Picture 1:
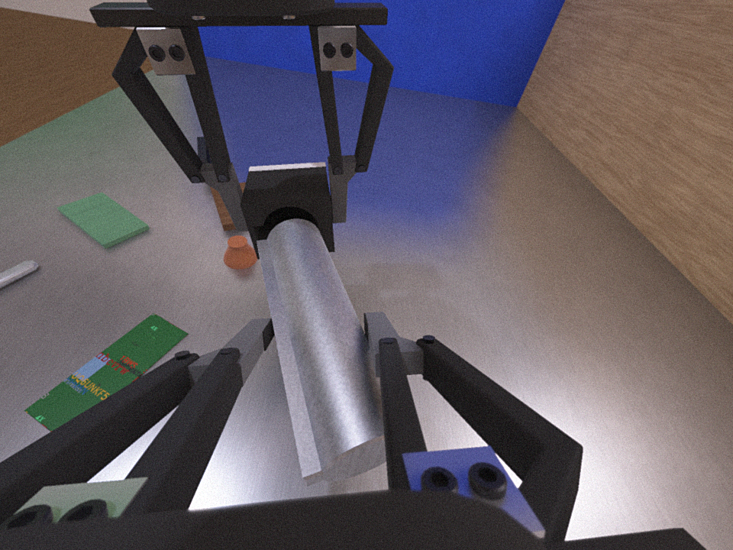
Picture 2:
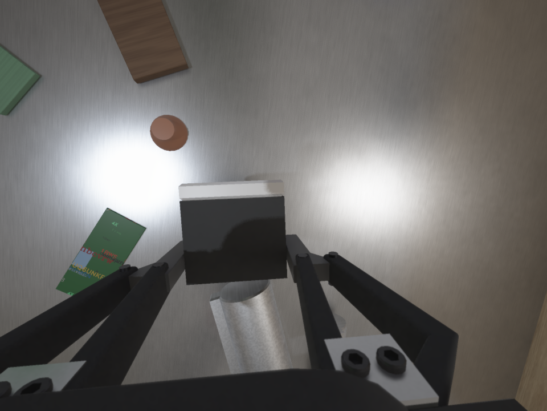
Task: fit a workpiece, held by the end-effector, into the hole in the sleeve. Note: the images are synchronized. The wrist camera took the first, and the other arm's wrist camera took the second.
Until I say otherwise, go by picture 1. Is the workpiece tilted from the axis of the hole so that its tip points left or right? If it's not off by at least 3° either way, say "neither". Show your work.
Tip at (294, 241)
50 mm back along its center line: (312, 295)
If it were straight, that would be at (293, 298)
The difference has a component of 18.9 px right
At about 1.91 px/mm, that's 18.9 / 1.91 = 9.9 mm
Its tail end leans asin(9.9 / 50) = 11° that way, so its tip points left
Final answer: Left
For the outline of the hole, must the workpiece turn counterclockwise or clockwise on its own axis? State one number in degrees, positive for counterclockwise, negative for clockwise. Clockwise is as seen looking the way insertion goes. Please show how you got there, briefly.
Across its tip, its midline runs from (263, 244) to (323, 237)
Matched to the hole, that would run from (264, 247) to (323, 234)
So it's rolled about 6° clockwise
Final answer: 6
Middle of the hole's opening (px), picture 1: (291, 230)
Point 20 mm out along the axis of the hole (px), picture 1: (291, 248)
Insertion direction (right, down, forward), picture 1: [-0.16, -0.69, 0.71]
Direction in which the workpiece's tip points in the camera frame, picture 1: [-0.35, -0.66, 0.66]
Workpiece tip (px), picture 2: (244, 285)
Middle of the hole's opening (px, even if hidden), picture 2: (240, 266)
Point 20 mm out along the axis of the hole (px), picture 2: (242, 296)
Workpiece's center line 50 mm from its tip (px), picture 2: (262, 353)
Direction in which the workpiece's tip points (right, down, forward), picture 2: [-0.24, -0.96, -0.12]
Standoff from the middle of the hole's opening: 12.8 mm
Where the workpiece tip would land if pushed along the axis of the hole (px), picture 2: (243, 267)
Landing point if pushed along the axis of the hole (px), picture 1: (294, 229)
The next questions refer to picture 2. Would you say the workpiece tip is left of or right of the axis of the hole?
Right
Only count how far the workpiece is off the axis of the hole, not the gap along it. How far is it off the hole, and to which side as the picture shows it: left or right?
1.8 mm to the right
